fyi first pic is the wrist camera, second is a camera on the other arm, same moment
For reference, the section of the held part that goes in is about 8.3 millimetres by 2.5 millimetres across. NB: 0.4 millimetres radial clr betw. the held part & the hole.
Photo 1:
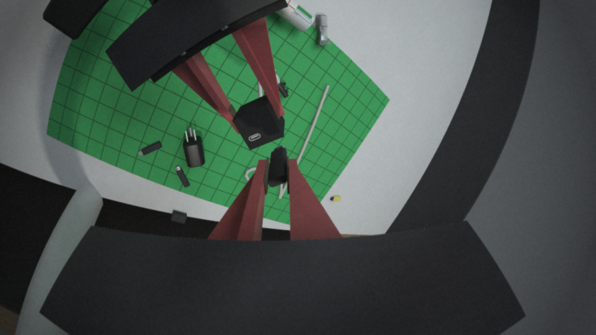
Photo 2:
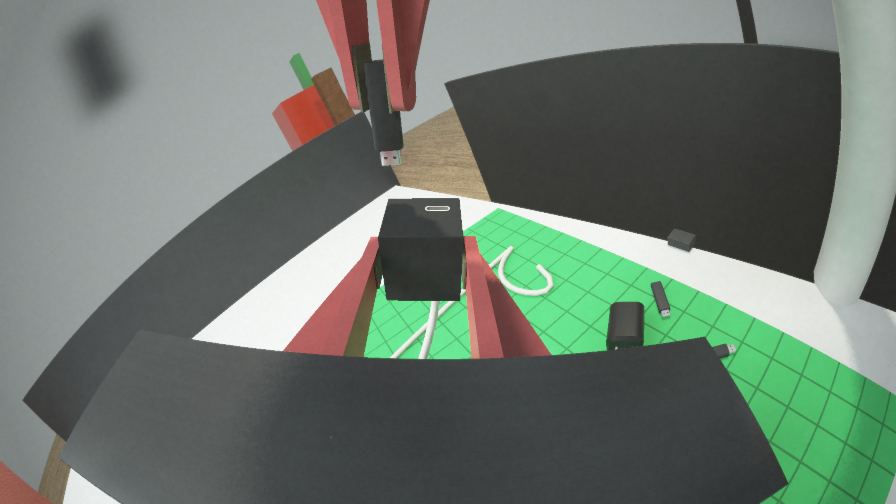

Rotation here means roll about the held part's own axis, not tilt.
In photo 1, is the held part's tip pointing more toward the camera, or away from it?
away
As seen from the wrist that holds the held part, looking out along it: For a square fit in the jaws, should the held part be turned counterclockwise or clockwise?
clockwise
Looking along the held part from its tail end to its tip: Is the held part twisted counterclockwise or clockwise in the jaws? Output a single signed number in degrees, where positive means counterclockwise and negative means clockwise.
23
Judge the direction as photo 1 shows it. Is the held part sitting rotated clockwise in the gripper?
no
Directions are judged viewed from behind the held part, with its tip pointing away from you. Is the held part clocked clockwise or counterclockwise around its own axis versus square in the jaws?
counterclockwise
